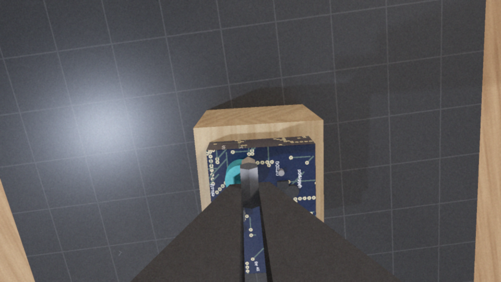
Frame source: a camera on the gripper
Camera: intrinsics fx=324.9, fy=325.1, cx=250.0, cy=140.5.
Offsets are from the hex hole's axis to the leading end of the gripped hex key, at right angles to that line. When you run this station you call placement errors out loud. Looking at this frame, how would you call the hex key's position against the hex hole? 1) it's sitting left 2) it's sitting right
2
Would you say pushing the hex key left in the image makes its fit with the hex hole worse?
No
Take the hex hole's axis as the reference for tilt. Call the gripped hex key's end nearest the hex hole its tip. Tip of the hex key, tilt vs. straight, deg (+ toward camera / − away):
3°
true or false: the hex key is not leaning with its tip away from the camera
true
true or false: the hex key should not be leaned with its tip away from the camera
false
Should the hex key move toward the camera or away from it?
away
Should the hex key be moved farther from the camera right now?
Yes
